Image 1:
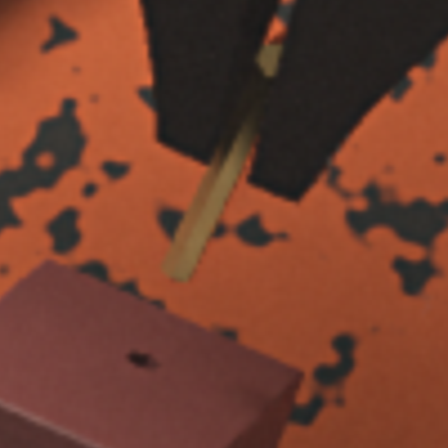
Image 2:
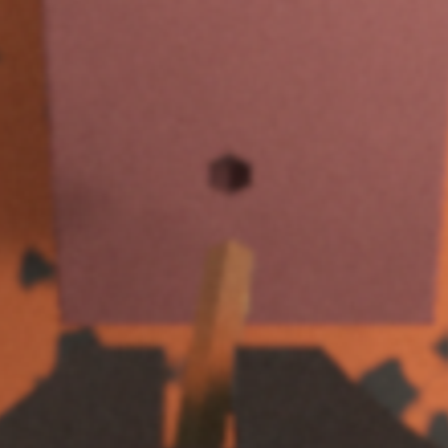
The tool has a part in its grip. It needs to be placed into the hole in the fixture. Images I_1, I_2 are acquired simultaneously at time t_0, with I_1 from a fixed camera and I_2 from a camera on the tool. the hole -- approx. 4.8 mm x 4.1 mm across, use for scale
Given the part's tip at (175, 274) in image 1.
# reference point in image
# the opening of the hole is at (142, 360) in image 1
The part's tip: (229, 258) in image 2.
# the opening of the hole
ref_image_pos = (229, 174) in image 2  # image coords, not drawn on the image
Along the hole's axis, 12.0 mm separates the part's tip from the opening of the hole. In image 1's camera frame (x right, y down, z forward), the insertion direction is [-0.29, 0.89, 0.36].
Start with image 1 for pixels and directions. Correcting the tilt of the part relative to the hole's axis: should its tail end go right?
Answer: no

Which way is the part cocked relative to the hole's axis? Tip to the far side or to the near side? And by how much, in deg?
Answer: far side, 1.0 deg

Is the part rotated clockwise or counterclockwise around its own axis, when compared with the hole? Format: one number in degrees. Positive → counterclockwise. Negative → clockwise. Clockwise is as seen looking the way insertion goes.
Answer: 0.0

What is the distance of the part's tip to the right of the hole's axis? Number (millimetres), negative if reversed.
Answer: 0.3

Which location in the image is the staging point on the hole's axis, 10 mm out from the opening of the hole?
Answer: (167, 290)

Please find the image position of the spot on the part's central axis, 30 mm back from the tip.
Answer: (273, 69)

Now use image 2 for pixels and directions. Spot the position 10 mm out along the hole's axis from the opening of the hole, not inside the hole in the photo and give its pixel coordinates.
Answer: (230, 236)

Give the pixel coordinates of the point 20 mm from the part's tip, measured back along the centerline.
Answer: (205, 408)

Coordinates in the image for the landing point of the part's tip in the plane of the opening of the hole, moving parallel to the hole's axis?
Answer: (228, 183)

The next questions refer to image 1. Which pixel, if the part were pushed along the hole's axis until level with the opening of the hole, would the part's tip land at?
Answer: (145, 358)

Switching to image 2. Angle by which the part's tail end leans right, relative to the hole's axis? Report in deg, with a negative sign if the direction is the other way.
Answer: -5.9
